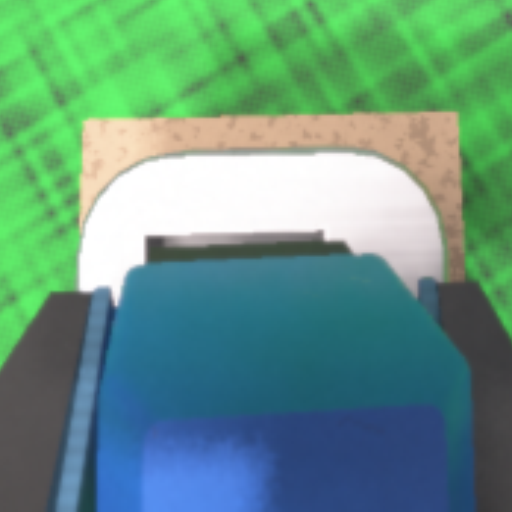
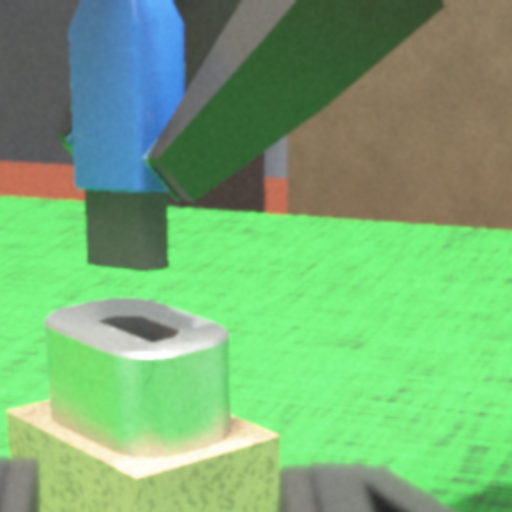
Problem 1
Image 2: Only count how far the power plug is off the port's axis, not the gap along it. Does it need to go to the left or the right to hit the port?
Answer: right

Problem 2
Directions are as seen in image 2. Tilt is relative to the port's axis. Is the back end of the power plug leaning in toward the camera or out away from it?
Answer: away

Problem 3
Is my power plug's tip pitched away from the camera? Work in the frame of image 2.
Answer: No.

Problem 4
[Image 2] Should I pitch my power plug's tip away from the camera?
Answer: Yes.

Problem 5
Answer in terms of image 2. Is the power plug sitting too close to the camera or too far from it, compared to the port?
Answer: Too far
